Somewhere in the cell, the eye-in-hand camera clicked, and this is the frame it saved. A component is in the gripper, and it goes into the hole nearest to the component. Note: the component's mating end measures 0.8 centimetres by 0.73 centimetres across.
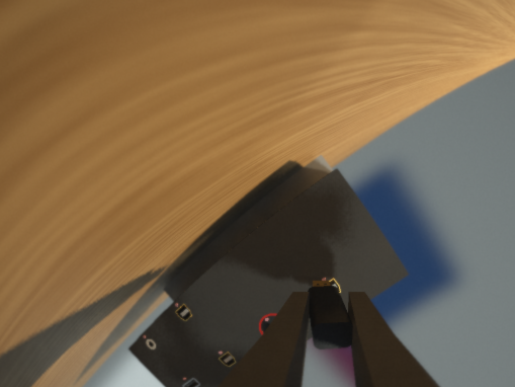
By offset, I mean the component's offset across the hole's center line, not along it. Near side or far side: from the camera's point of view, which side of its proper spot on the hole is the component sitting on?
Near side

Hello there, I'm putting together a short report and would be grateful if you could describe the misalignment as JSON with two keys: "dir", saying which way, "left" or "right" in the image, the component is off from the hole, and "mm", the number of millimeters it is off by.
{"dir": "left", "mm": 5.4}

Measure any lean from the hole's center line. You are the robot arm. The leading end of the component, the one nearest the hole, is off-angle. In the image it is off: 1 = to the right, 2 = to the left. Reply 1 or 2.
2

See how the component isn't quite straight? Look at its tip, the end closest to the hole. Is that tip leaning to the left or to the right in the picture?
Left

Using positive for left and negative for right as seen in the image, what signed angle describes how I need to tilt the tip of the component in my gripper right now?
-6°

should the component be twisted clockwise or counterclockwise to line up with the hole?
counterclockwise

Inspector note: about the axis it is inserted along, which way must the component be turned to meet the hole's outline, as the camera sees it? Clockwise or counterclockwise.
counterclockwise
